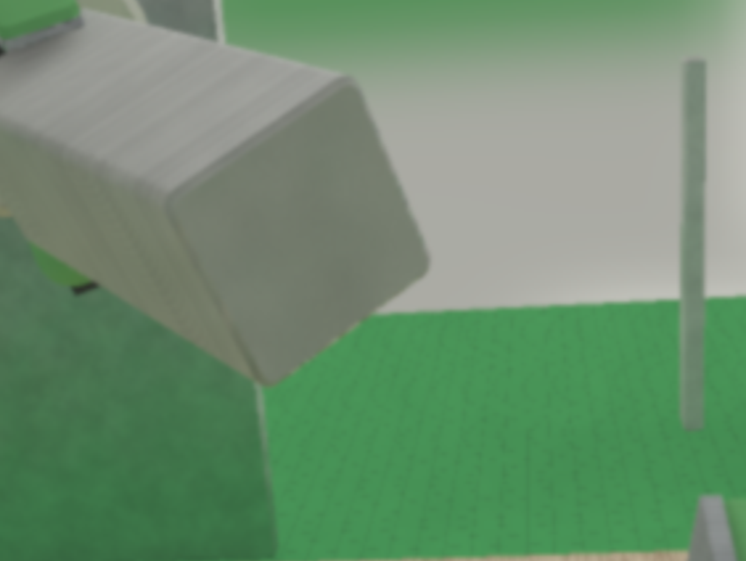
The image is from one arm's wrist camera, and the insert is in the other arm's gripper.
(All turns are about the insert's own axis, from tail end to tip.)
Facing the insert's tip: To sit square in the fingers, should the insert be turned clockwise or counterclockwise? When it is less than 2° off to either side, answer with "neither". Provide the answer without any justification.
clockwise

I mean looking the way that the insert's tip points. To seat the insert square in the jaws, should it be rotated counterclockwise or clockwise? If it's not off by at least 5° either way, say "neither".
counterclockwise
